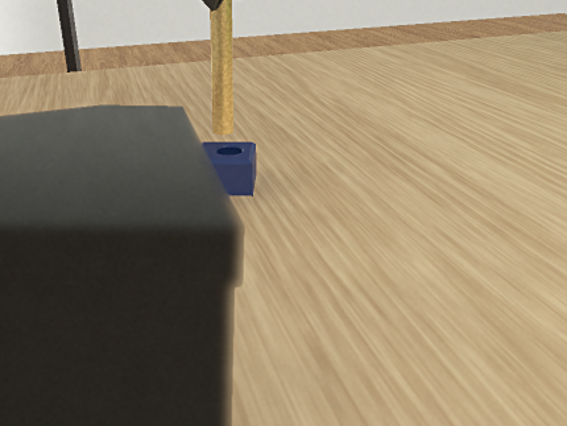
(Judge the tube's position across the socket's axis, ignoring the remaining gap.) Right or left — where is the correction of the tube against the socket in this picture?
Right
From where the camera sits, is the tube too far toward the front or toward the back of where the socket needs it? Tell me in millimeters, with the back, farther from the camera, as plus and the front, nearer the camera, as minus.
-3.5 mm
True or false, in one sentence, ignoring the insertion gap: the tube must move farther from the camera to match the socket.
True, it must move farther from the camera.
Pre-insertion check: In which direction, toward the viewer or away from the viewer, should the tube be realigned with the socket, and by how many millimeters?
Away from the viewer, 3.5 mm
